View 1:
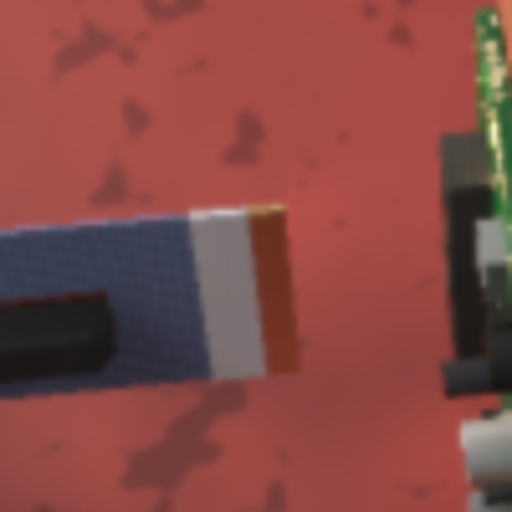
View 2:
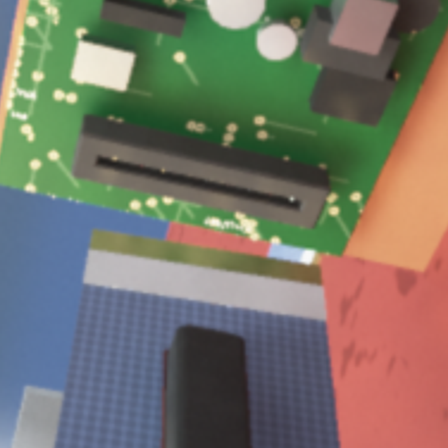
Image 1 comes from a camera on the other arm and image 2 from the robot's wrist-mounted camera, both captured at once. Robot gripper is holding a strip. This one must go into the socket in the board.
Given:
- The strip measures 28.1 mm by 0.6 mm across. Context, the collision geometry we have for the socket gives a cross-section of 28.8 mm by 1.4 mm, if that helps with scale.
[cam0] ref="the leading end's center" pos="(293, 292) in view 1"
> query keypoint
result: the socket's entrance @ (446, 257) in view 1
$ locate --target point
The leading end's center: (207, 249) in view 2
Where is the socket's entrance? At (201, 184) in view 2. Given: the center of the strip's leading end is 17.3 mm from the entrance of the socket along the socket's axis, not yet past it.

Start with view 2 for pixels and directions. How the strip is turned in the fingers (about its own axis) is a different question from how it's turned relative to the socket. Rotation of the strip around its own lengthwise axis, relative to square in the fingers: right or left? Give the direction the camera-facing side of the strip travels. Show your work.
Across its leading end, its midline runs from (96, 231) to (315, 266)
Square in the fingers, that would run from (98, 223) to (312, 273)
So it's rolled about 5° left
So: left
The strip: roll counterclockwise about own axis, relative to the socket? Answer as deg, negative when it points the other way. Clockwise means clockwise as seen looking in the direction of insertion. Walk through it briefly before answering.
Across its leading end, its midline runs from (96, 231) to (315, 266)
Matched to the socket, that would run from (98, 223) to (312, 273)
So it's rolled about 5° counterclockwise
So: 5
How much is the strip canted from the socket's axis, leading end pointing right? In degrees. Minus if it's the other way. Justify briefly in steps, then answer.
Leading end at (207, 249)
10 mm back along its center line: (205, 303)
If it were straight, that would be at (208, 304)
The difference has a component of 3.0 px left
At about 8.82 px/mm, that's 3.0 / 8.82 = 0.3 mm
Its back end leans asin(0.3 / 10) = 2° that way, so its leading end points right
So: 2
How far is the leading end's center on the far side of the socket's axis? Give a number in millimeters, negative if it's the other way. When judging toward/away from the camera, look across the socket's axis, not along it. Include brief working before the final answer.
View 2: leading end at (207, 249), socket at (201, 184)
View 1: leading end at (293, 292), socket at (446, 257)
Let g be the gap along the axis, d the offset away from view 2's camera, and s the offset to the right in view 2
s ≈ 0.5 mm
In view 2 it looks 7.9 mm out along the axis: 0.58 g + 0.81 d = 7.9
In view 1 it looks 17.2 mm out along the axis: 1.0 g + 0.03 d + 0.03 s = 17.2
Solving: g = 17.3 mm, d = -2.6 mm
So: -2.6
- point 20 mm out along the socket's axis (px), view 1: (266, 276)
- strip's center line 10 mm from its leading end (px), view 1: (201, 300)
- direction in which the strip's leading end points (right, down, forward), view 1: [0.98, -0.11, 0.15]
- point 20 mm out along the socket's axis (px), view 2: (204, 280)
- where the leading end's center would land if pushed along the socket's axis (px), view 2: (205, 168)
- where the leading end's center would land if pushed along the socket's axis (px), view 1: (449, 275)
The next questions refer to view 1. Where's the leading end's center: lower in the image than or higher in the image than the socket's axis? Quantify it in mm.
lower, 2.0 mm
